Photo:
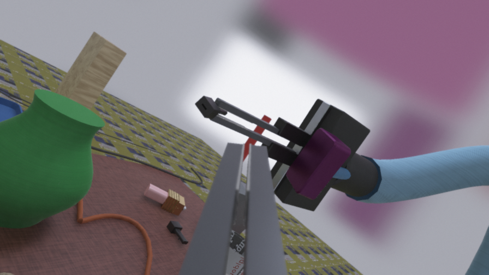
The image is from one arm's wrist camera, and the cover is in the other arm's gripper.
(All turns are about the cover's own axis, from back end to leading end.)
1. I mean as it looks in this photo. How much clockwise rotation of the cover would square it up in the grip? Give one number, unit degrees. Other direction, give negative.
-20
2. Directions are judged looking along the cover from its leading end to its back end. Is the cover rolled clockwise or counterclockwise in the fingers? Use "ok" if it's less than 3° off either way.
Clockwise
